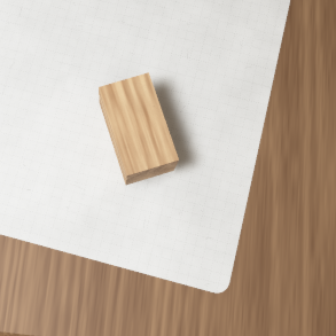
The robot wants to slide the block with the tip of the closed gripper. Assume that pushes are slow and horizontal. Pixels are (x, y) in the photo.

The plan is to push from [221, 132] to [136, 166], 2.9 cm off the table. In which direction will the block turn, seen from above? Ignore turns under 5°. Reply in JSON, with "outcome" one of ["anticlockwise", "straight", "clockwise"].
{"outcome": "clockwise"}
